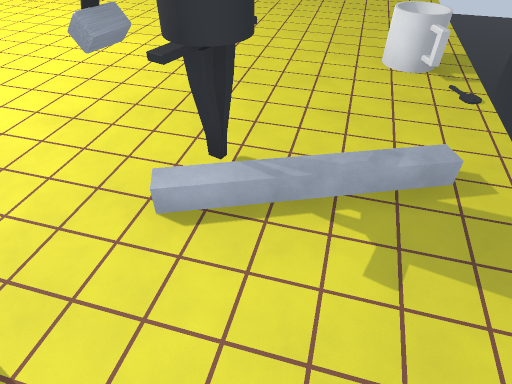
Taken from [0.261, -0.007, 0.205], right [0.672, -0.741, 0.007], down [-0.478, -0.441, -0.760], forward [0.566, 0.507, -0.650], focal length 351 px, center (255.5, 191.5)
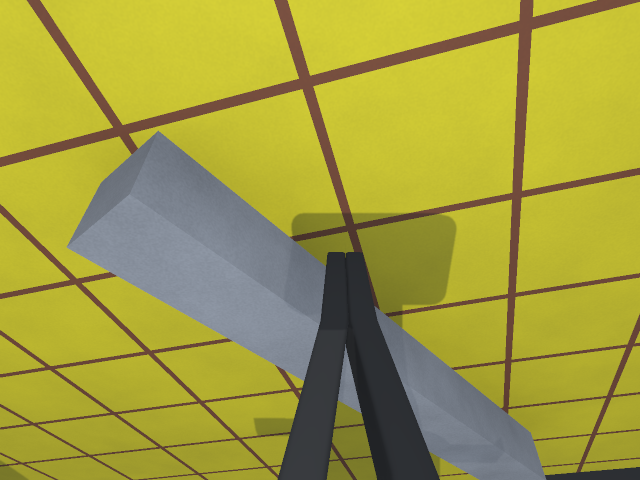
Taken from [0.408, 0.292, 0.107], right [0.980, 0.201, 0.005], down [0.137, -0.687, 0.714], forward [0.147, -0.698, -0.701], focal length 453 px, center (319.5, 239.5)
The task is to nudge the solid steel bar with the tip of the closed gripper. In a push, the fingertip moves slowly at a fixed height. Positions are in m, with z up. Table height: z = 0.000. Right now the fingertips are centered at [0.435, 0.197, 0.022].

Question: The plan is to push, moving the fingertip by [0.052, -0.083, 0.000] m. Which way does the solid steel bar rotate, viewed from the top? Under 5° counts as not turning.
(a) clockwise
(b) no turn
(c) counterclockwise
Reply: b

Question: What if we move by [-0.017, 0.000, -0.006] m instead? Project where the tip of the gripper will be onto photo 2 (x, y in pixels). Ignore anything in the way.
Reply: [286, 245]

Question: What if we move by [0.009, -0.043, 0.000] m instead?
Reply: [338, 350]

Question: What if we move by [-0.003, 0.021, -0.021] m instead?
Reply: [349, 164]

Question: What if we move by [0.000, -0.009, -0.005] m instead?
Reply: [336, 275]
